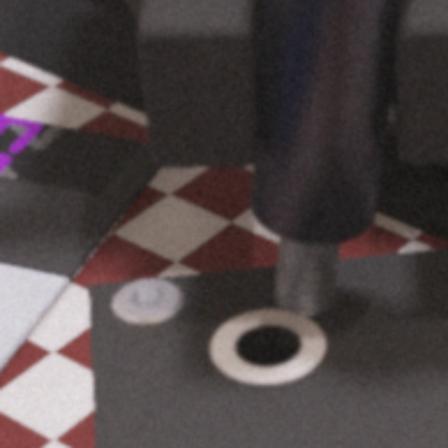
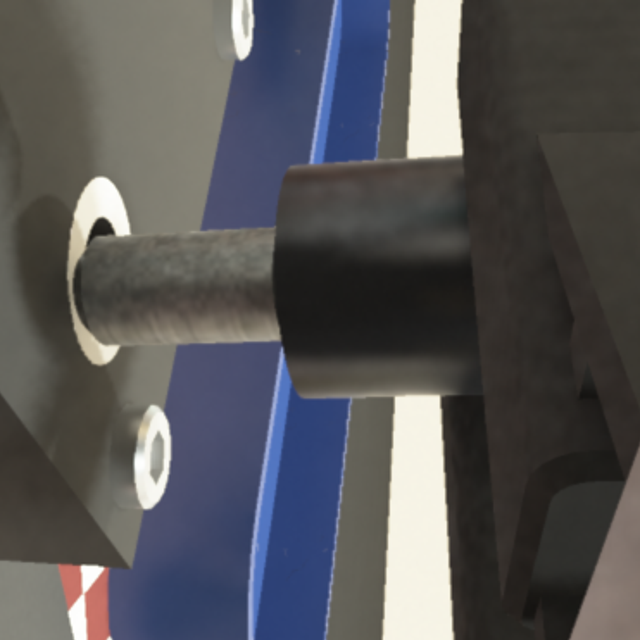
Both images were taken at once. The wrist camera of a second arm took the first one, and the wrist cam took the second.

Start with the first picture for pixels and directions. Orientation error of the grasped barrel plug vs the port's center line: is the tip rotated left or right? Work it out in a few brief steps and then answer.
Tip at [303, 303]
30 mm back along its center line: [332, 19]
If it were straight, that would be at [292, 16]
The difference has a component of 39.3 px right
At about 12.2 px/mm, that's 39.3 / 12.2 = 3.2 mm
Its back end leans asin(3.2 / 30) = 6° that way, so its tip points left
=> Left
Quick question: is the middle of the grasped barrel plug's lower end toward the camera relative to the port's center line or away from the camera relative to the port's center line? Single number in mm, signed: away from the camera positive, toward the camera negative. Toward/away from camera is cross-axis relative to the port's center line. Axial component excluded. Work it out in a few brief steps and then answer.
The first picture: tip at [303, 303], port at [268, 346]
The second picture: tip at [89, 292], port at [102, 272]
Let g be the gap along the axis, d the offset away from the first picture's camera, and s the offset to the right in the first picture
s ≈ 3.4 mm
In the first picture it looks 3.7 mm out along the axis: 0.77 g + 0.64 d - 0.01 s = 3.7
In the second picture it looks -0.6 mm out along the axis: 0.94 g - 0.22 d - 0.25 s = -0.6
Solving: g = 1.3 mm, d = 4.3 mm
=> 4.3
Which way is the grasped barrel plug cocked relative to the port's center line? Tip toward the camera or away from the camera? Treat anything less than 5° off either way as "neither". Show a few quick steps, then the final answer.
If it were straight, the grasped barrel plug would be seen about 52° from end-on
It's seen about 51° from end-on
Its back end leans 52 - 51 = 1° toward the camera, so its tip points away from the camera
=> neither
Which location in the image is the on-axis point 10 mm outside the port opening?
[263, 257]
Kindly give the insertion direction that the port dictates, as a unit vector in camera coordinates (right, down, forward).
[-0.03, 0.80, 0.60]
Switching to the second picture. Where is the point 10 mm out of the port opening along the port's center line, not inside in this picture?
[278, 279]
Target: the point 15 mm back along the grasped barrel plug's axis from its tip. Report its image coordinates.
[383, 280]
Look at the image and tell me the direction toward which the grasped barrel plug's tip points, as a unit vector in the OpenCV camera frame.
[-0.99, 0.02, 0.16]
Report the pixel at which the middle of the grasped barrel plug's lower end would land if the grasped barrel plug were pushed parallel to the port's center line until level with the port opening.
[65, 291]
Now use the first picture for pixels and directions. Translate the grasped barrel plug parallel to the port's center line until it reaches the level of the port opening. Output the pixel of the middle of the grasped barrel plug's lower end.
[304, 314]
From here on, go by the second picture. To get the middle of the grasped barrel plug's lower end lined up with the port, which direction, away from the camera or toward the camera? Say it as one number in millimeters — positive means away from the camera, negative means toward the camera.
5.4
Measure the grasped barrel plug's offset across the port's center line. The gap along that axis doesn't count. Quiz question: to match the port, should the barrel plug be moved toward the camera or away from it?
Away from it
